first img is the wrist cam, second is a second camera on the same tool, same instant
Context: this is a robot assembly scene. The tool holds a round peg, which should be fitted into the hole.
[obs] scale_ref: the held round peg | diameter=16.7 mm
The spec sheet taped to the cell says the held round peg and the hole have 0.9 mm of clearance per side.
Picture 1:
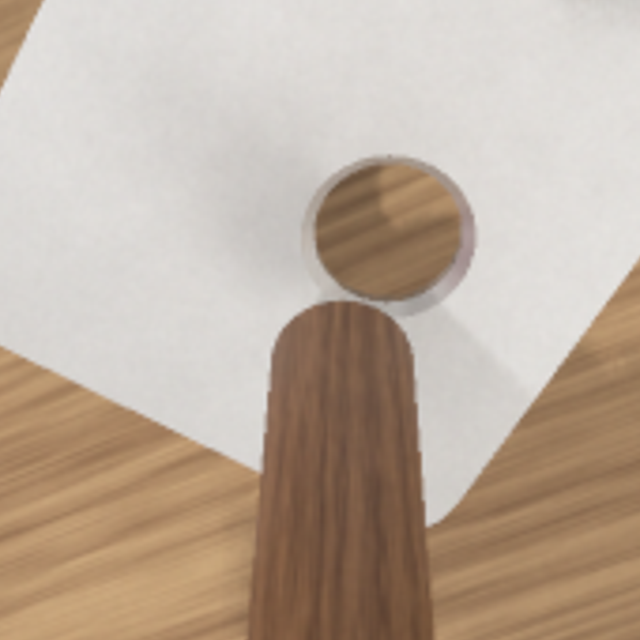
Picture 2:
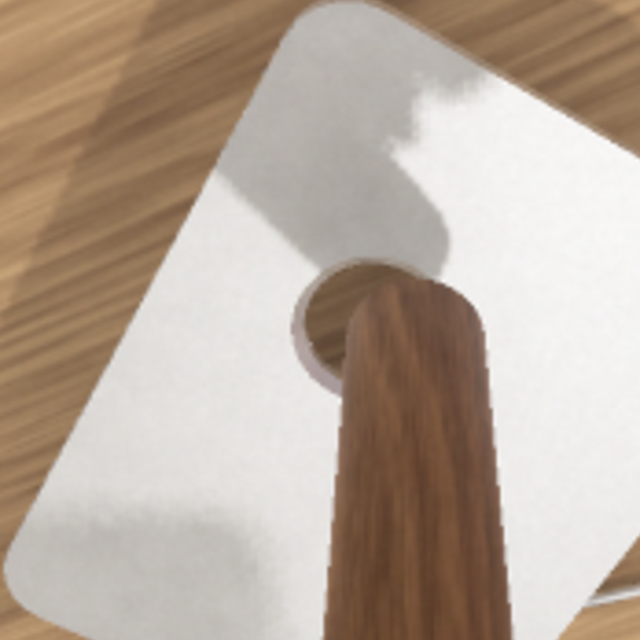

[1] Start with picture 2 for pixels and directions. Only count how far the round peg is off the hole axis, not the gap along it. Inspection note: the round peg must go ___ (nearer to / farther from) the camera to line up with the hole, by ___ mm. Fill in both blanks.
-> Farther from, 8 mm
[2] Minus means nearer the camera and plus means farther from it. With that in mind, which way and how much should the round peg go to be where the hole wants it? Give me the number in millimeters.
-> +8 mm
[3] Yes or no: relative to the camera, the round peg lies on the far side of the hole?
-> No
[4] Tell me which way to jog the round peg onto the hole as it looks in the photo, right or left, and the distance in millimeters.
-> Left, 5 millimeters
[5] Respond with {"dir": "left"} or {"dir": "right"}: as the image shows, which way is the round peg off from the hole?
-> {"dir": "right"}
